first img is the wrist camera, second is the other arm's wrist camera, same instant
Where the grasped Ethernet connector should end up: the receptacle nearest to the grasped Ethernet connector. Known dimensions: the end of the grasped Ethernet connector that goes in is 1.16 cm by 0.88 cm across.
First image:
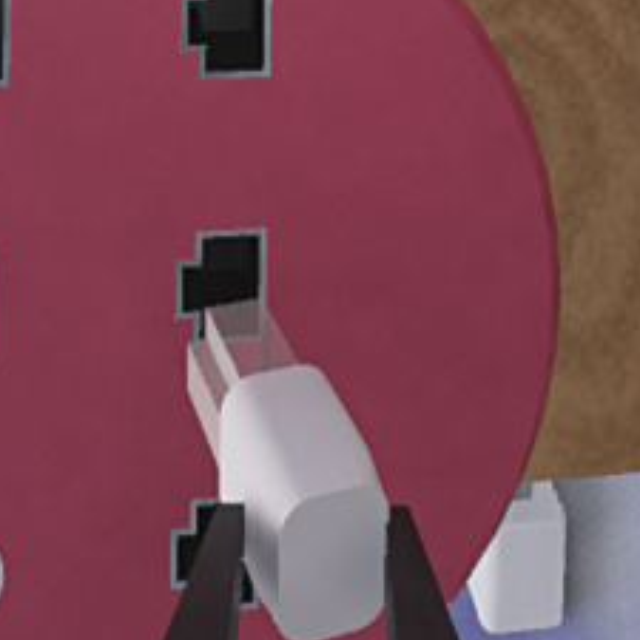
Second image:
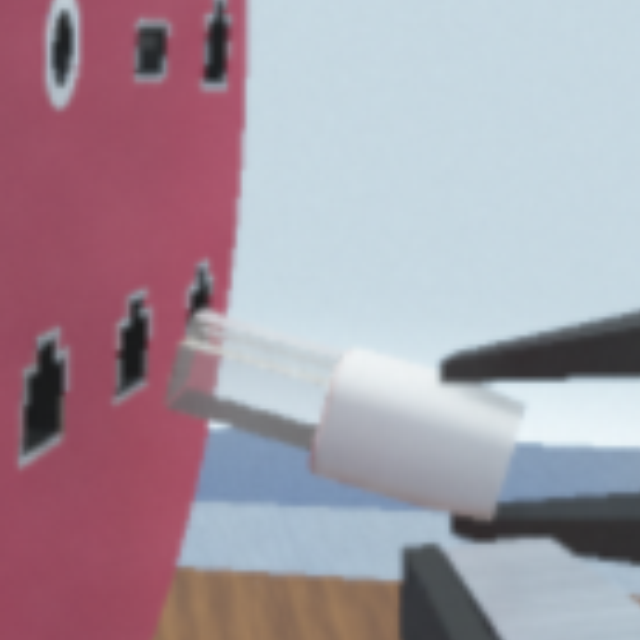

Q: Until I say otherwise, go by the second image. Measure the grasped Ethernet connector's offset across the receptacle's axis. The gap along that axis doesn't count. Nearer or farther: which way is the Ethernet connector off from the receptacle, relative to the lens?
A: Nearer
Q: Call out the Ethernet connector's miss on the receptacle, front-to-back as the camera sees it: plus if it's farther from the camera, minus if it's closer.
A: -4.2 mm
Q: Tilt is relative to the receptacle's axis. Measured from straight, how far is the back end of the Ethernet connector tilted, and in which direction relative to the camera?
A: 2.4°, away from the camera
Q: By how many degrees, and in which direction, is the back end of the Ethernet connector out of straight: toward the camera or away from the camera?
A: 2.4°, away from the camera
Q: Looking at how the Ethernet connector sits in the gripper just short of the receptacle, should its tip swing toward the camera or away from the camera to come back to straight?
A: Its tip should swing 2.4° away from the camera.
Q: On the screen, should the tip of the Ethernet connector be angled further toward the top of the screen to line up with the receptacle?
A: No
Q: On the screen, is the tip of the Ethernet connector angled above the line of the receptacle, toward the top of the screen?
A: Yes
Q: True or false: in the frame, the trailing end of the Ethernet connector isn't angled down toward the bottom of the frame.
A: False
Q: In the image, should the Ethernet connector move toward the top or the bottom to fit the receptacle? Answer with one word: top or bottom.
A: top
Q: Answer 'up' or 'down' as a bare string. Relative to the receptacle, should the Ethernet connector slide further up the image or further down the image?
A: up
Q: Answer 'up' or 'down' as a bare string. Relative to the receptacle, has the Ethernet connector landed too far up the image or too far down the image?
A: down
